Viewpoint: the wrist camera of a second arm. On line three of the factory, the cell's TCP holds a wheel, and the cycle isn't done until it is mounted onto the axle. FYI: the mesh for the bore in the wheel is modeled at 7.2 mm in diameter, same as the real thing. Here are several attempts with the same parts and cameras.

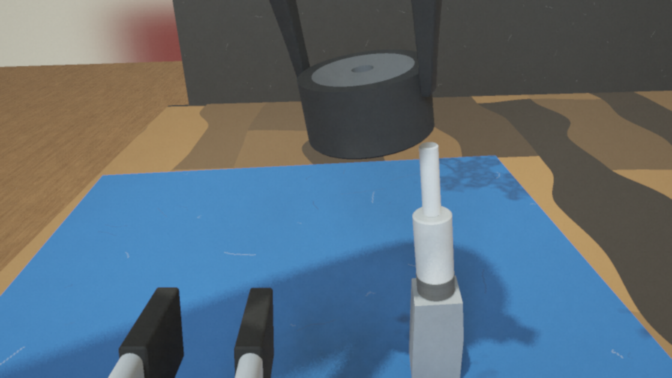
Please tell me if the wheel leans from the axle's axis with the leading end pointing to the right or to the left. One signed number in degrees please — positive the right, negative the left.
2
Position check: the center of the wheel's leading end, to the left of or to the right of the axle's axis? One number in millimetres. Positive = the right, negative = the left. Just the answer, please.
-18.8
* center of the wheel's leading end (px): [371, 132]
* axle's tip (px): [428, 145]
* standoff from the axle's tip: 6.7 mm

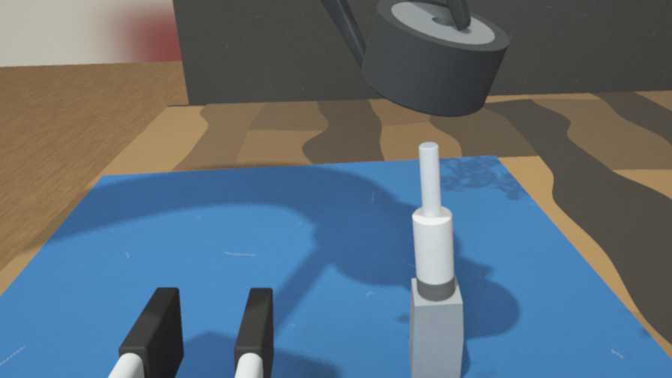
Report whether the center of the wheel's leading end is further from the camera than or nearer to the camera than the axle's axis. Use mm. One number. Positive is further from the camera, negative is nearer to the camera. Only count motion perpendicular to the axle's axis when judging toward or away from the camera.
5.8
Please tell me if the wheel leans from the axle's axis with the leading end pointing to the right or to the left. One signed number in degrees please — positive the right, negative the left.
-20
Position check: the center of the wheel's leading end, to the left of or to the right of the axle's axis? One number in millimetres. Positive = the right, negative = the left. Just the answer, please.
-1.0
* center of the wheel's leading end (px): [422, 85]
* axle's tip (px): [428, 145]
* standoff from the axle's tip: 19.1 mm

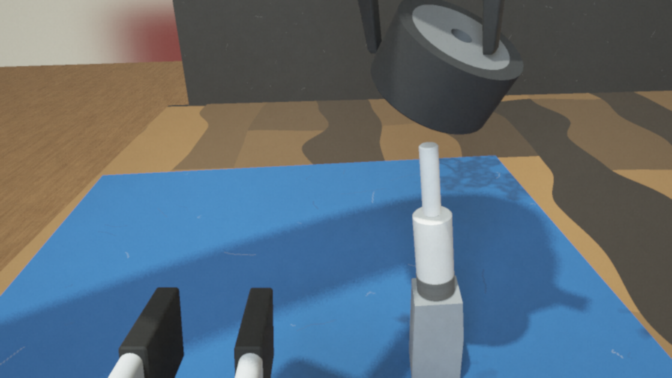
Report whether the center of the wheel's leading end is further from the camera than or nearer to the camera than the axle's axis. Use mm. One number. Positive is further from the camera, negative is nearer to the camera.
3.7
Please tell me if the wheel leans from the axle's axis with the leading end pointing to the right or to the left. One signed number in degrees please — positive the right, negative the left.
-29
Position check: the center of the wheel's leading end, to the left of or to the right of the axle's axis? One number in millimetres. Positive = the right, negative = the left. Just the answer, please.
0.9
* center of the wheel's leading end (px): [428, 92]
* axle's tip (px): [428, 145]
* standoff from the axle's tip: 17.3 mm

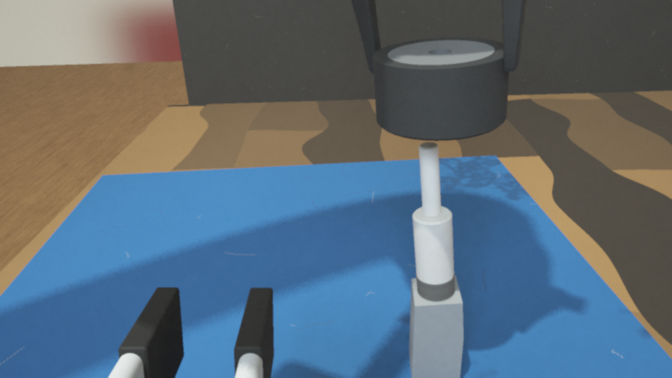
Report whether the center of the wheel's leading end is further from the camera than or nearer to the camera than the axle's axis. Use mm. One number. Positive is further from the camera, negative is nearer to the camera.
1.6
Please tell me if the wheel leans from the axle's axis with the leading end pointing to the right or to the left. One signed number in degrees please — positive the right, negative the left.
-2
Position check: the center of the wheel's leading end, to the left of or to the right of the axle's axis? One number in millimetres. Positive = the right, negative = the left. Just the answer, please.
4.2
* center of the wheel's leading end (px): [440, 117]
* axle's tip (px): [428, 145]
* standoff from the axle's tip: 8.9 mm

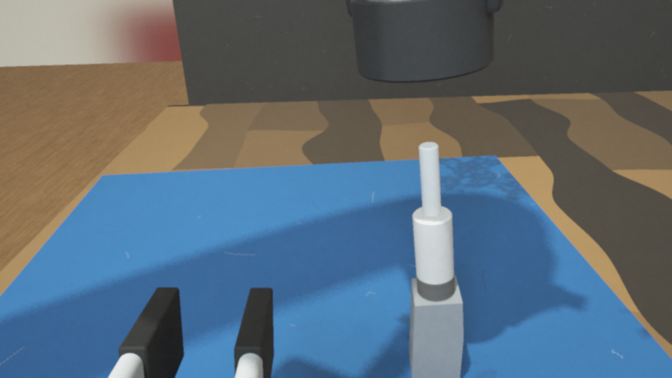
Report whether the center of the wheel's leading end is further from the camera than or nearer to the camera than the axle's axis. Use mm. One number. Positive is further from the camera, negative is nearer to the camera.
0.0
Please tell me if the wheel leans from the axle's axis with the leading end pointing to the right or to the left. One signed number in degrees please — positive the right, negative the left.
0
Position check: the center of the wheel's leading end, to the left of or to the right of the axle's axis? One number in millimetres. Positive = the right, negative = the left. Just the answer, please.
0.0
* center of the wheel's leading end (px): [424, 65]
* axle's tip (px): [428, 145]
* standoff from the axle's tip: 27.1 mm
